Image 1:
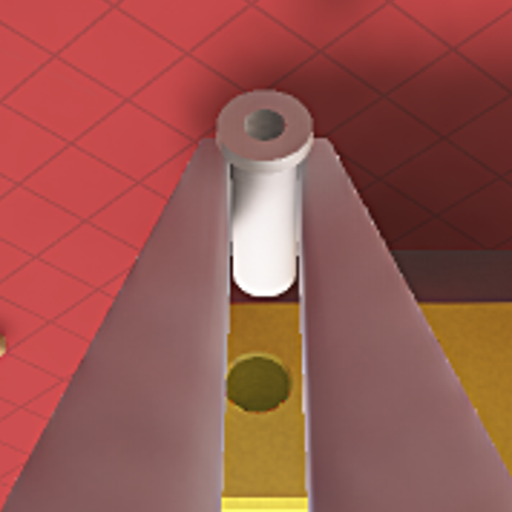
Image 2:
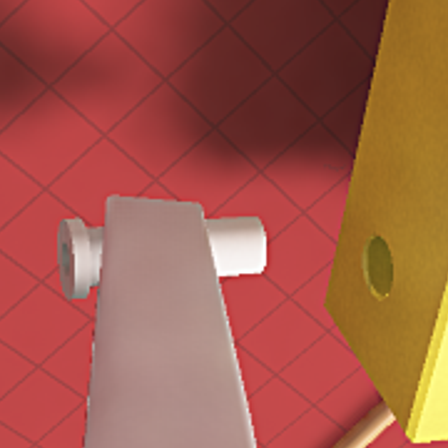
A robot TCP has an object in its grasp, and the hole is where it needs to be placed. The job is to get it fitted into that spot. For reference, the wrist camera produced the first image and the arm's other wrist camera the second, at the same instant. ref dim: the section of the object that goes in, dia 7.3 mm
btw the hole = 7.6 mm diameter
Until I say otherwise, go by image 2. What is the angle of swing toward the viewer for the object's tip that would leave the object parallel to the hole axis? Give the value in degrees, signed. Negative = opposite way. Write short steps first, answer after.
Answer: Tip at (256, 244)
20 mm back along its center line: (105, 256)
If it were straight, that would be at (105, 256)
The difference has a component of 0.0 px away from the viewer
At about 1.96 px/mm, that's 0.0 / 1.96 = 0.0 mm
Its tail end leans asin(0.0 / 20) = 0° that way
Answer: 0
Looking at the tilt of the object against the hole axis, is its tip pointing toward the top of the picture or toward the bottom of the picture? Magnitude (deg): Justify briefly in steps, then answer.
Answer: Tip at (256, 244)
20 mm back along its center line: (105, 256)
If it were straight, that would be at (105, 256)
The difference has a component of 0.0 px toward the bottom of the picture
At about 8.12 px/mm, that's 0.0 / 8.12 = 0.0 mm
Its tail end leans asin(0.0 / 20) = 0° that way
Answer: 0 degrees
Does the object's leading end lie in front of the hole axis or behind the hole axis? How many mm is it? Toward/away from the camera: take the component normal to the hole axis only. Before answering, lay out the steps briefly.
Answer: Image 2: tip at (256, 244), hole at (377, 266)
Image 1: tip at (264, 270), hole at (257, 382)
Let g be the gap along the axis, d the offset away from image 2's camera, and s the offset downward in image 2
s ≈ -4.1 mm
In image 2 it looks 14.9 mm out along the axis: 0.89 g + 0.45 d + 0.01 s = 14.9
In image 1 it looks 0.9 mm across the axis (right is positive): -0.59 d - 0.8 s = 0.9
Solving: g = 14.7 mm, d = 4.0 mm
Answer: 4.0 mm behind
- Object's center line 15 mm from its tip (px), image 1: (264, 187)
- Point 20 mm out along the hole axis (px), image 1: (257, 283)
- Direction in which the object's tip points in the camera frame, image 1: [0.00, 0.70, 0.71]
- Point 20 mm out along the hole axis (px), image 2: (230, 279)
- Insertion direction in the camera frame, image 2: [0.96, -0.05, 0.28]
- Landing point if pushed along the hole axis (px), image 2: (360, 236)
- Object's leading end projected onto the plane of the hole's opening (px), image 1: (264, 342)
